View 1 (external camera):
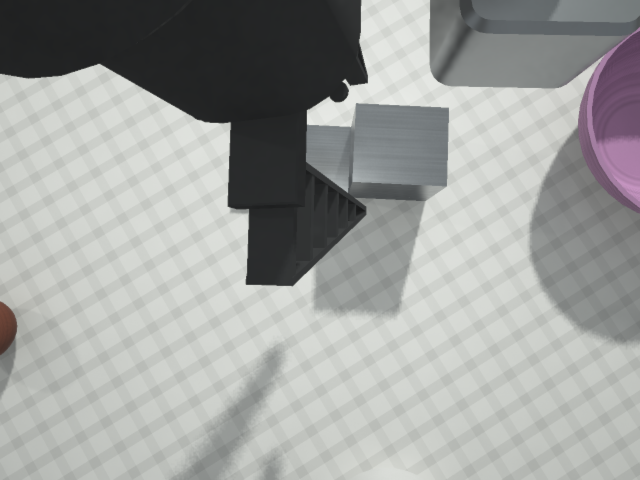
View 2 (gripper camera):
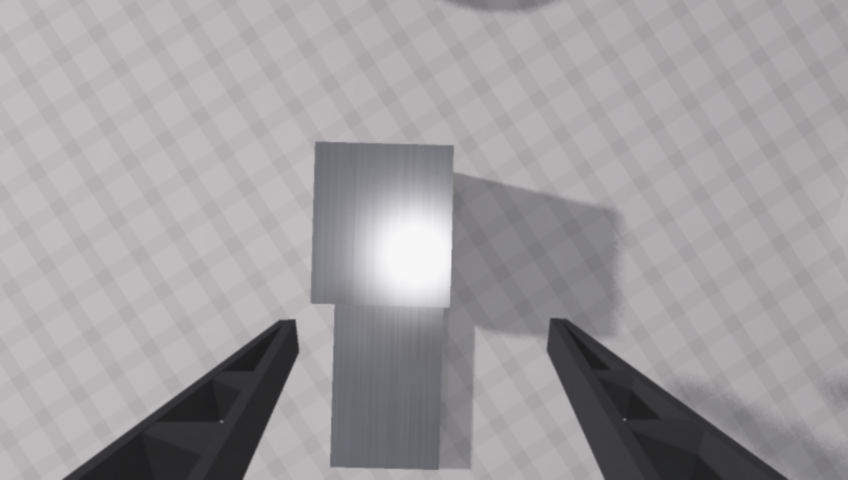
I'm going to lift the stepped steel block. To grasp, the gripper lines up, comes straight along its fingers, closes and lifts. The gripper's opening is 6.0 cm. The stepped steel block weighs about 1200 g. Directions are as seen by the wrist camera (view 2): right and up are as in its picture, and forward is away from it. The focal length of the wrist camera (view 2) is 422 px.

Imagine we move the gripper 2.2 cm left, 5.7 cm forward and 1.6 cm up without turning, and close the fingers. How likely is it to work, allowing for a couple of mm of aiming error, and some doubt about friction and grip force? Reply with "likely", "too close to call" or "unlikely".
too close to call
